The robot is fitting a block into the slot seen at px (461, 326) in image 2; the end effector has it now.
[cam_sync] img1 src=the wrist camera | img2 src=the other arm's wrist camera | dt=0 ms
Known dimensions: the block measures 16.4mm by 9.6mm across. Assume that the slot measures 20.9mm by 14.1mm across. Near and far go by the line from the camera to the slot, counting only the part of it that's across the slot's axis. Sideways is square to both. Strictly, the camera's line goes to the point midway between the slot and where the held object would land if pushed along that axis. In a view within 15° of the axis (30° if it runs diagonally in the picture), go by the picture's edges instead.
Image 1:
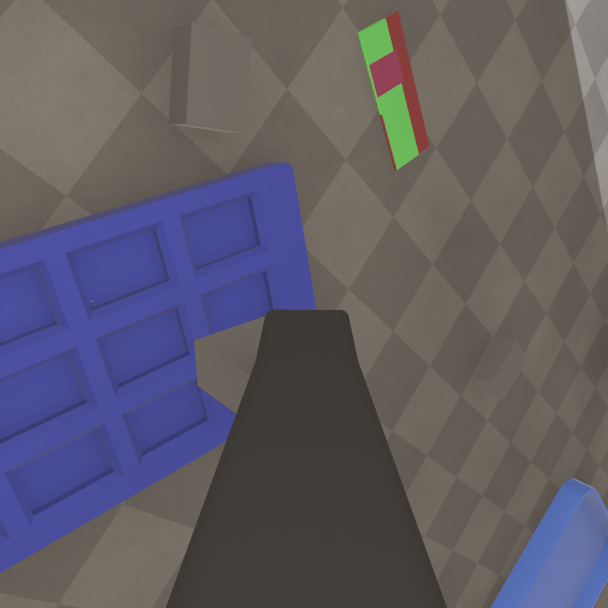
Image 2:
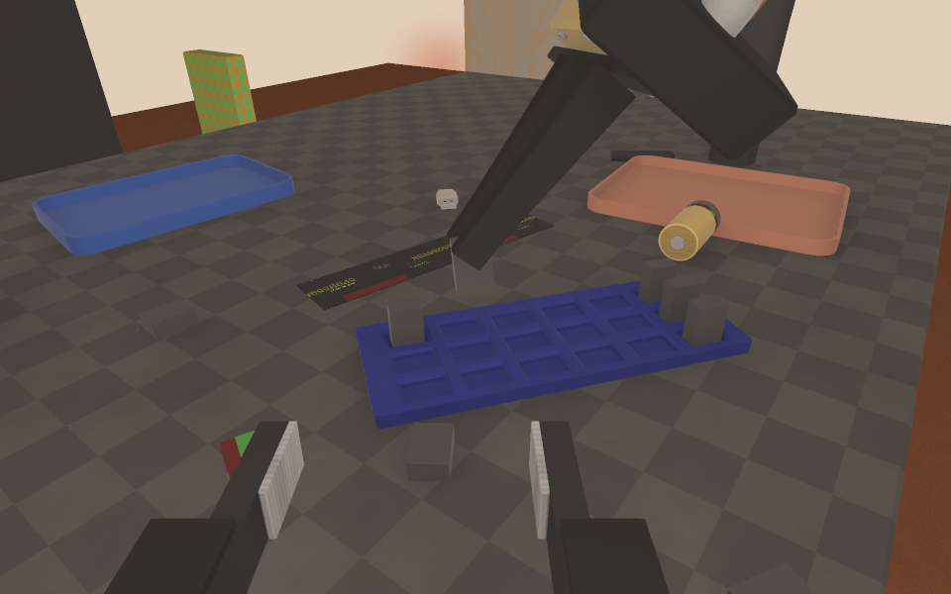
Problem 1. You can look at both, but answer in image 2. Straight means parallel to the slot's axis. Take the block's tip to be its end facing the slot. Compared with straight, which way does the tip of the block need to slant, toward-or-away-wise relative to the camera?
Away from the camera
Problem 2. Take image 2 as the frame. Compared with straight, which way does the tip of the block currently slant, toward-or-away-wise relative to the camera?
Toward the camera
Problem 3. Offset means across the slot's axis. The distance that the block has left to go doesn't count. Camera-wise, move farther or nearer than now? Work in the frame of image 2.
Farther
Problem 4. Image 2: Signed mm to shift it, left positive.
7 mm
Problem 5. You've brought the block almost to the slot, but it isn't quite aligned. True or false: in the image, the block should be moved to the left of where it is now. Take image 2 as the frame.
True
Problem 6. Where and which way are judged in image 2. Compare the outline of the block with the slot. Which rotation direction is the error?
Clockwise
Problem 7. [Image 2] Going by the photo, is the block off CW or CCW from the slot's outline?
It's off 8.0° CW.
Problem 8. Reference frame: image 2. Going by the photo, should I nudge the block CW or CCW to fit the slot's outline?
Nudge it 8.0° CCW.
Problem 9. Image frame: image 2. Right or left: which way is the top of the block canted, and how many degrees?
Left, 4.4 degrees
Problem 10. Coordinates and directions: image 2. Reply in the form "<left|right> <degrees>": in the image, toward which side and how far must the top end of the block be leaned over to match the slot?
right 4.4
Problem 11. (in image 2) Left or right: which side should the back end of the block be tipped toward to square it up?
Right
